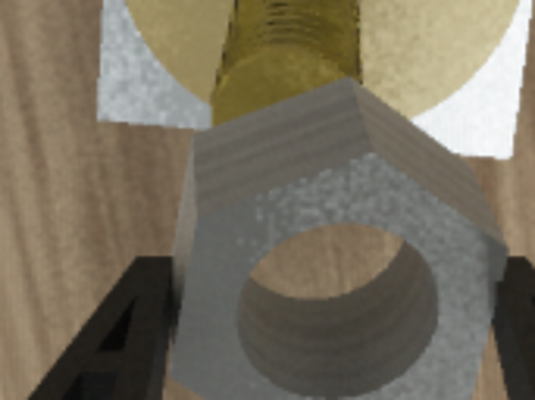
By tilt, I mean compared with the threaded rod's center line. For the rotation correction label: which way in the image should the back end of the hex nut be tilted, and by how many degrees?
Left, 8°
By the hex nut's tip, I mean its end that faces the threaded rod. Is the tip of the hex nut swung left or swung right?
It's swung left.
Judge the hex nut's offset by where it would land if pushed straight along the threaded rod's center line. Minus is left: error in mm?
5 mm
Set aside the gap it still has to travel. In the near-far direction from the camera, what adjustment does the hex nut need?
Move it nearer the camera.
